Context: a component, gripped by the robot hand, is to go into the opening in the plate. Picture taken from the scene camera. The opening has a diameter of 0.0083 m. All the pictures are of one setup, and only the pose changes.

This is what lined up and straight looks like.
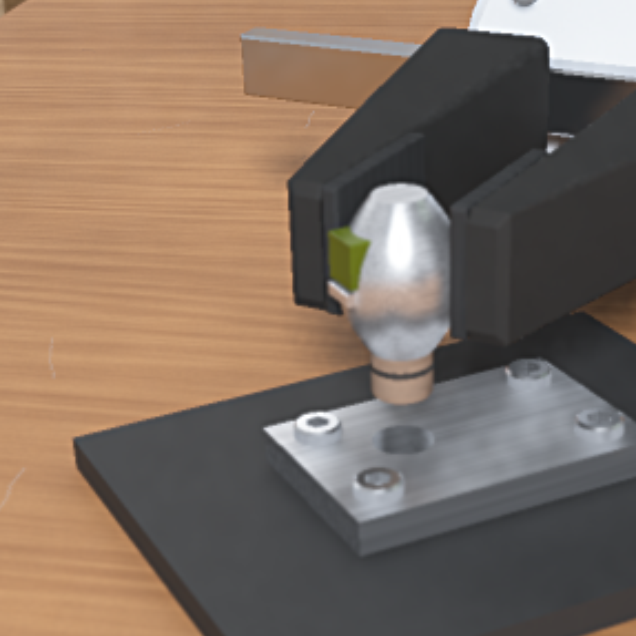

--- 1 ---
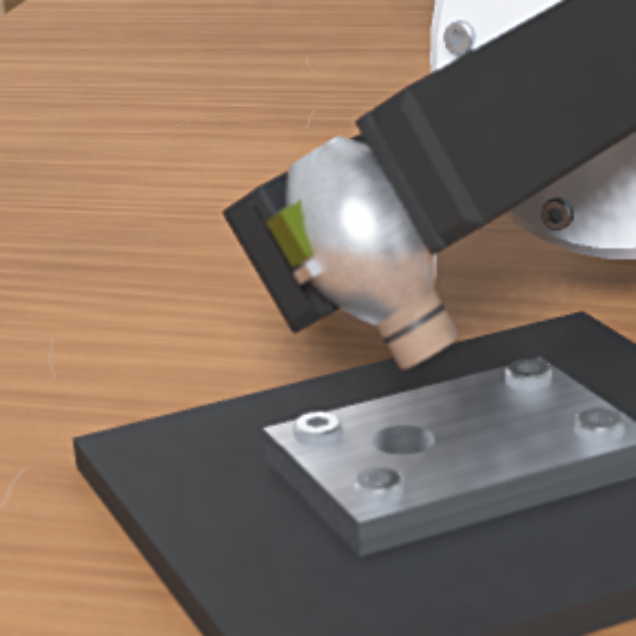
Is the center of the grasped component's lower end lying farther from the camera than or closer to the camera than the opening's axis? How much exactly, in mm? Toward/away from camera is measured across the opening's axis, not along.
closer, 17.8 mm
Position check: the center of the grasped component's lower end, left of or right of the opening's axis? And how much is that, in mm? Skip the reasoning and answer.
right, 3.5 mm

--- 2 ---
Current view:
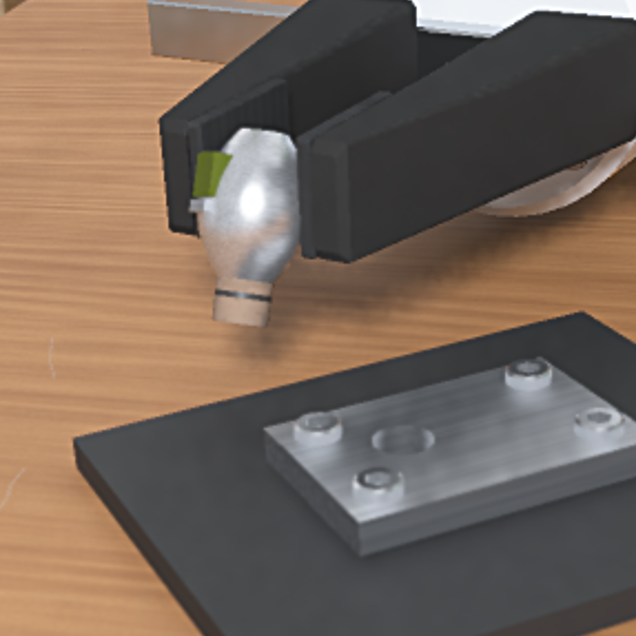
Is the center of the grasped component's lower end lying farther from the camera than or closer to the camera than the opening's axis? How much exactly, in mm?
farther, 22.8 mm
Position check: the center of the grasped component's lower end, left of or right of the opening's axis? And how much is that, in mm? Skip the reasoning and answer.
left, 21.7 mm

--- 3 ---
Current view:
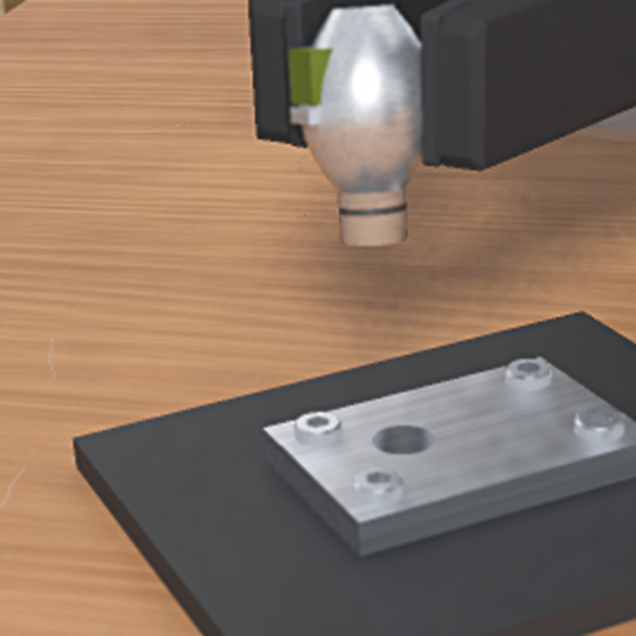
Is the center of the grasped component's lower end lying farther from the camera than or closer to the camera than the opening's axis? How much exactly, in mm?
closer, 5.3 mm
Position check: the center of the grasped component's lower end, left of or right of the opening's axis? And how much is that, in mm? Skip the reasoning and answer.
left, 3.2 mm

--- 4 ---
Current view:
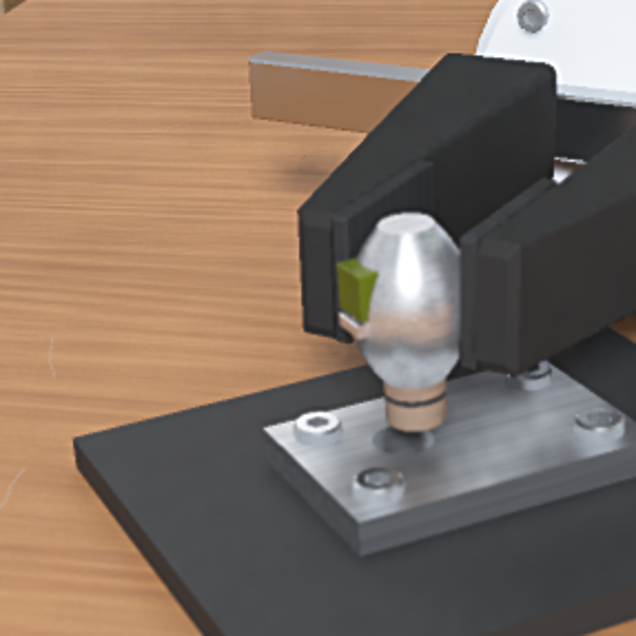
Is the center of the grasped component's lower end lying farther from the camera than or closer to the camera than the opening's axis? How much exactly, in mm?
closer, 1.1 mm
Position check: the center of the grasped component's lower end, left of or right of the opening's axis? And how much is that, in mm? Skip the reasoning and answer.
right, 1.9 mm

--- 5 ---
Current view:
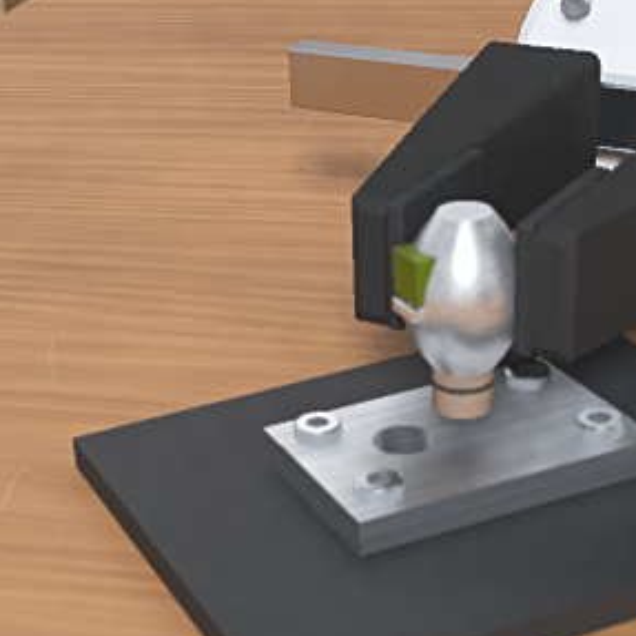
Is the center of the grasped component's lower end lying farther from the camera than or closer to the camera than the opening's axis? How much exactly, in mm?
farther, 0.9 mm
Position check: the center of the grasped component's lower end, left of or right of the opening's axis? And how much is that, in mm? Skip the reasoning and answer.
right, 7.9 mm

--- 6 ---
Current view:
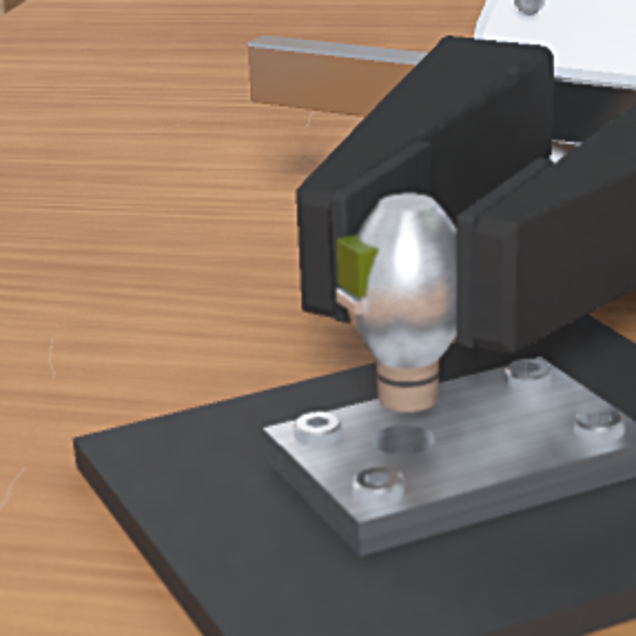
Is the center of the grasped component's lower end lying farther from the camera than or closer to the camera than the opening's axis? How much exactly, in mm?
farther, 1.4 mm
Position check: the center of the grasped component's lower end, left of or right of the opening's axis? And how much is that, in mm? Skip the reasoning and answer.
right, 0.8 mm

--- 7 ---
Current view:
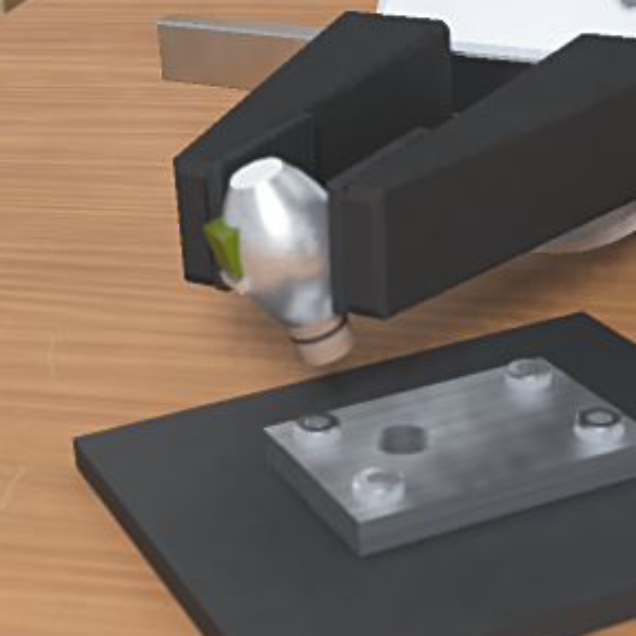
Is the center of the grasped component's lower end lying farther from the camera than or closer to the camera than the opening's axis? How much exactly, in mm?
farther, 7.1 mm
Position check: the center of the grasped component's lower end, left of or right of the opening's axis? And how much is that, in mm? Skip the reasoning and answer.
left, 9.6 mm
